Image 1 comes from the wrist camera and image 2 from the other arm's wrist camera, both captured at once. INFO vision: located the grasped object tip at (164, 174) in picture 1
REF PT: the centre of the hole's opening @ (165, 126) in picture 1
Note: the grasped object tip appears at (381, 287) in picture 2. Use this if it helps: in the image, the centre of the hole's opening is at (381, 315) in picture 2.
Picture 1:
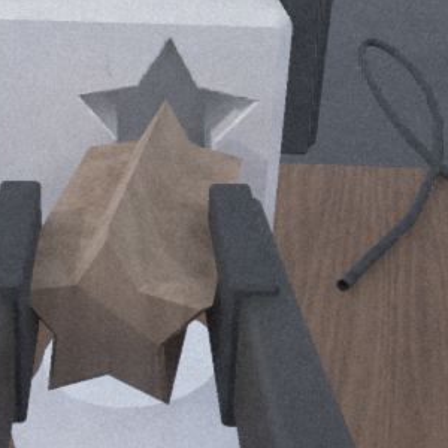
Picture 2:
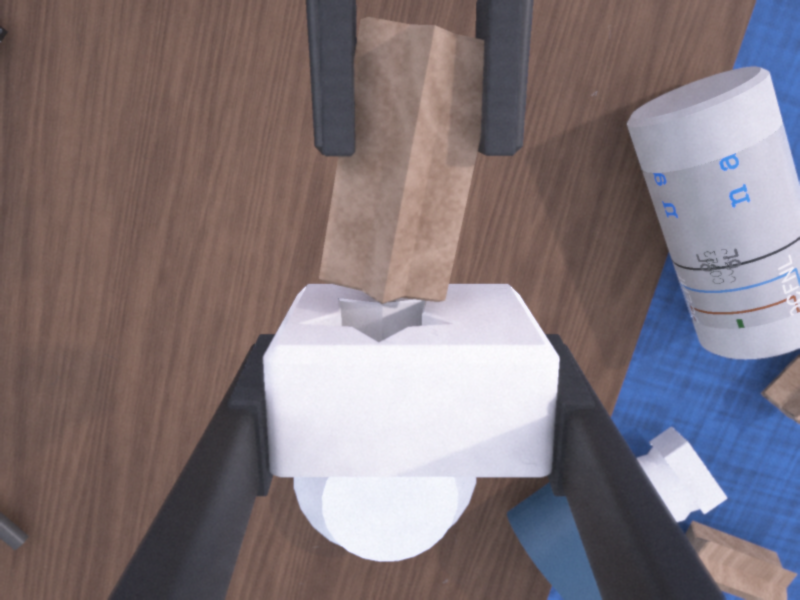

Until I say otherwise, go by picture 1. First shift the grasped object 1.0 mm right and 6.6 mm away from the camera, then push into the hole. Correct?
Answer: Not yet. That move goes the wrong way. Swing the grasped object's back end 10° right and 2° away from the camera, pivoting on its leading end. Move the grasped object 1.0 mm right and 6.6 mm towards the camera. Then slide it straight in.
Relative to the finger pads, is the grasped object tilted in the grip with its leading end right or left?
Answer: right
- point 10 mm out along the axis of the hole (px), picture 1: (168, 150)
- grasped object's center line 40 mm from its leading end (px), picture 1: (118, 295)
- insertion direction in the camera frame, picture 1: [0.01, -0.37, 0.93]
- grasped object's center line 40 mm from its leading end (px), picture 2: (421, 75)
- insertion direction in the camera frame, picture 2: [0.00, 0.96, 0.27]
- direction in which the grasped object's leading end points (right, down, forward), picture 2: [-0.19, 0.94, 0.27]
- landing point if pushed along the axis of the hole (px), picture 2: (382, 305)
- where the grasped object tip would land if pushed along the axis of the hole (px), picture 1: (163, 164)
